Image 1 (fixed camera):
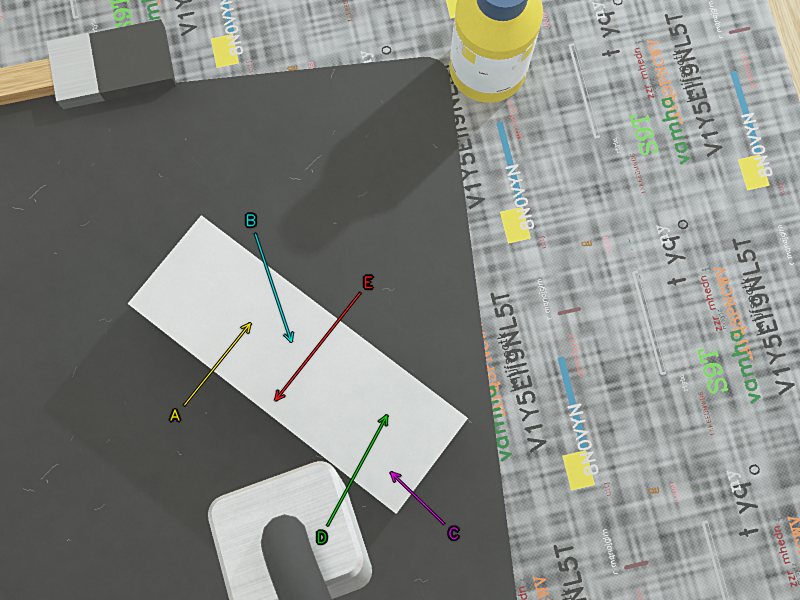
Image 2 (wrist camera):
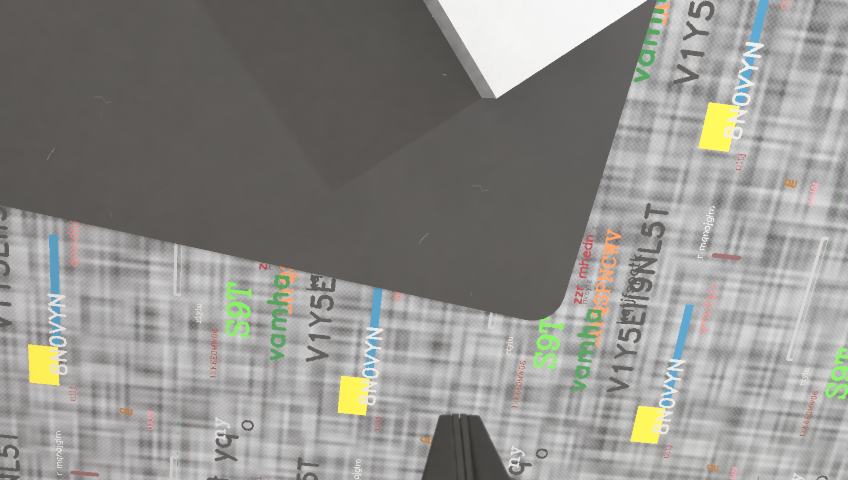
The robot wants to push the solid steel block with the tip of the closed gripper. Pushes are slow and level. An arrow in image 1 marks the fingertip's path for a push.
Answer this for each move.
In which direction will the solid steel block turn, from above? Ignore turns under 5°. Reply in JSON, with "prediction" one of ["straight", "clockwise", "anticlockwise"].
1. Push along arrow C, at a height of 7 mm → {"prediction": "straight"}
